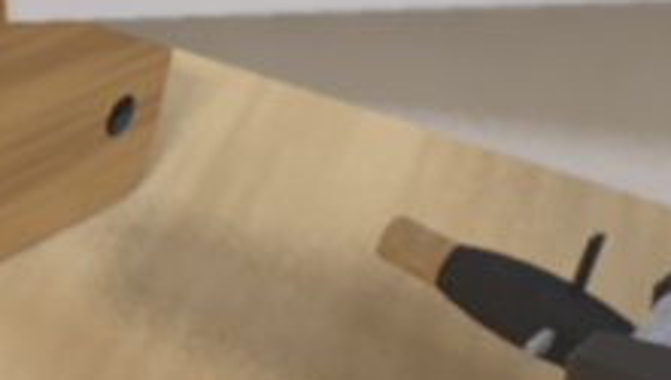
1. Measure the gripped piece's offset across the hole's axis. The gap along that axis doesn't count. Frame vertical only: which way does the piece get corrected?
Toward the bottom

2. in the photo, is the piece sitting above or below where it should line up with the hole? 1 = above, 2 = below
1

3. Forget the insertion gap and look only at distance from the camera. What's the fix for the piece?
Move it away from the camera.
